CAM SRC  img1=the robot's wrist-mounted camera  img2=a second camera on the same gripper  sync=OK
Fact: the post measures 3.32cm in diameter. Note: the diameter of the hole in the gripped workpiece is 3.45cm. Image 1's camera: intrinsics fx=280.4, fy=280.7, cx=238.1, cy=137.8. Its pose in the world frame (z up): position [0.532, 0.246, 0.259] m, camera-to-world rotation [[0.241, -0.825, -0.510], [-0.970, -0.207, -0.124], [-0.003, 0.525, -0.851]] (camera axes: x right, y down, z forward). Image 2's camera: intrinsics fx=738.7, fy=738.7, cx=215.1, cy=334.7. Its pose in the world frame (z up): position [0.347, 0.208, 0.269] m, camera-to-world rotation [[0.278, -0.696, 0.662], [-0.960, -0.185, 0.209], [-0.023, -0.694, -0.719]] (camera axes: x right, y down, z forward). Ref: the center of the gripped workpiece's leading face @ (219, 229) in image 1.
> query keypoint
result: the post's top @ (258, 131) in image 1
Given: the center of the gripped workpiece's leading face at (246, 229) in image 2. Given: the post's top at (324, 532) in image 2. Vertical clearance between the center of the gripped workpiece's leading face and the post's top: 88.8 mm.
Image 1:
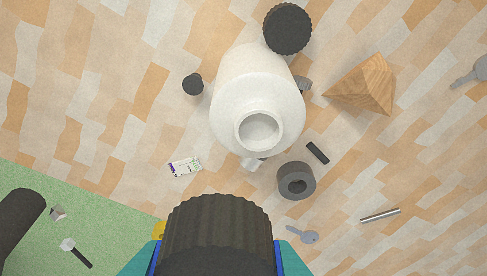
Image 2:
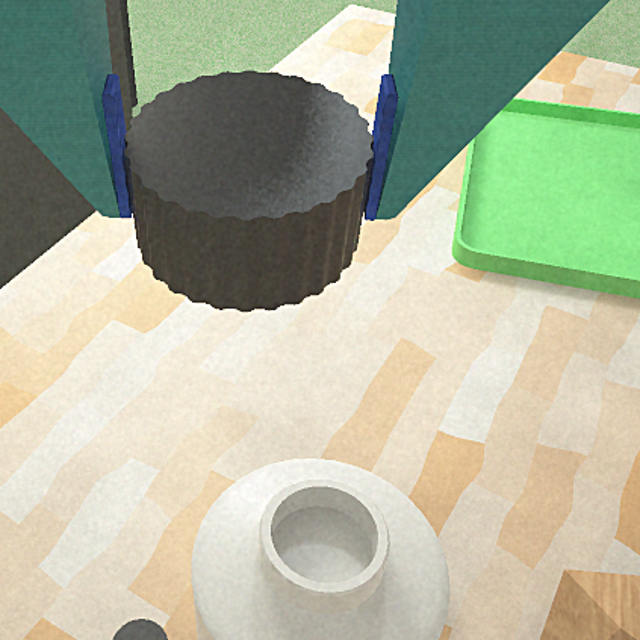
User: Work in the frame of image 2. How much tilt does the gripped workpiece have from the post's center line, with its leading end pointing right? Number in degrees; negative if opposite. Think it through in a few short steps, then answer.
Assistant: Leading end at (246, 229)
10 mm back along its center line: (247, 185)
If it were straight, that would be at (247, 182)
The difference has a component of 0.6 px right
At about 5.95 px/mm, that's 0.6 / 5.95 = 0.1 mm
Its tail end leans asin(0.1 / 10) = 1° that way, so its leading end points left
Answer: -1

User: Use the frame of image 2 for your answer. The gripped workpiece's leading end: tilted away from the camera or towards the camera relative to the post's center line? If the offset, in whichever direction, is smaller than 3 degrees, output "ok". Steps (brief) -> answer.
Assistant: If it were straight, the gripped workpiece would be seen about 52° from end-on
It's seen about 48° from end-on
Its tail end leans 52 - 48 = 4° towards the camera, so its leading end points away from the camera
Answer: Away

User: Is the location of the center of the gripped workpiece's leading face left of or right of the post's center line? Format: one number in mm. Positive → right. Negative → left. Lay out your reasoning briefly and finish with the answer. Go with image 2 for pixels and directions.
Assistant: Leading end at (246, 229), post at (324, 532)
Gap along the axis ≈ 88.8 mm
Pushed straight on, it lands at (244, 497)
Its miss has a component of 82.5 px left
Scale that way ≈ 3.89 px/mm
Offset = 82.5 / 3.89 = 21.2 mm
Answer: -21.2

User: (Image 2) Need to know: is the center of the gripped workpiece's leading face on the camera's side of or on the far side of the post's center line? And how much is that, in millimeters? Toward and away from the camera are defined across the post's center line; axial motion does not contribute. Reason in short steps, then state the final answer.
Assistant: Image 2: leading end at (246, 229), post at (324, 532)
Image 1: leading end at (219, 229), post at (258, 131)
Let g be the gap along the axis, d the offset away from image 2's camera, and s the offset to the right in image 2
s ≈ -21.2 mm
In image 2 it looks 48.4 mm out along the axis: 0.5 g + 0.86 d + 0.09 s = 48.4
In image 1 it looks 34.6 mm out along the axis: 0.51 g - 0.84 d + 0.2 s = 34.6
Solving: g = 88.1 mm, d = 7.3 mm
Answer: 7.3 mm to the far side

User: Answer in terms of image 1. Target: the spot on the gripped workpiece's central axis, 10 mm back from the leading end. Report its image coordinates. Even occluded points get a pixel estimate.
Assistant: (217, 254)

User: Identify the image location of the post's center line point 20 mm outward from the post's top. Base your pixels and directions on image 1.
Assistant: (260, 148)

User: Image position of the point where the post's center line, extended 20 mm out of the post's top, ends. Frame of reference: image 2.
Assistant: (331, 489)

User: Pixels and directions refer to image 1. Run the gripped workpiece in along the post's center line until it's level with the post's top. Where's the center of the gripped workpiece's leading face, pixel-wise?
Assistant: (227, 118)

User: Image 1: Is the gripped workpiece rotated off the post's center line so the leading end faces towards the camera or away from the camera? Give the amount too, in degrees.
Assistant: 4 degrees towards
